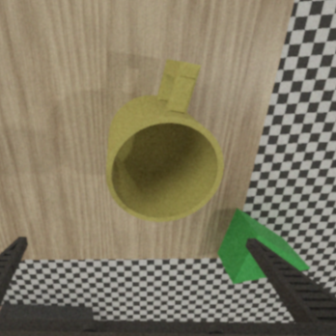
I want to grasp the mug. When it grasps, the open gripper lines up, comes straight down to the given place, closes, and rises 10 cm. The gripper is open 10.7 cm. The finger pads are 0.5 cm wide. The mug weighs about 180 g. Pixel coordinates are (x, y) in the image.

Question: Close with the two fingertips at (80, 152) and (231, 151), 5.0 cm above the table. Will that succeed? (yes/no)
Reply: yes
